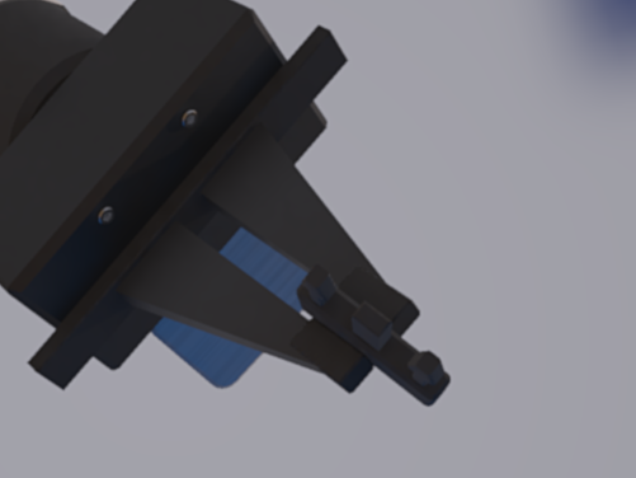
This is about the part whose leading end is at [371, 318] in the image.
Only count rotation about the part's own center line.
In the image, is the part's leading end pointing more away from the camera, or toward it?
Toward
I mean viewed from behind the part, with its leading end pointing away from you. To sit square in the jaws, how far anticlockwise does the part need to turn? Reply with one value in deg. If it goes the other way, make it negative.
1
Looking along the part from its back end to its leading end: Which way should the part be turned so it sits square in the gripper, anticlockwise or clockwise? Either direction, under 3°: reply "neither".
neither
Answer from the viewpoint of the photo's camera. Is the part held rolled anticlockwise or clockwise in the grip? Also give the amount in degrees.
1° anticlockwise
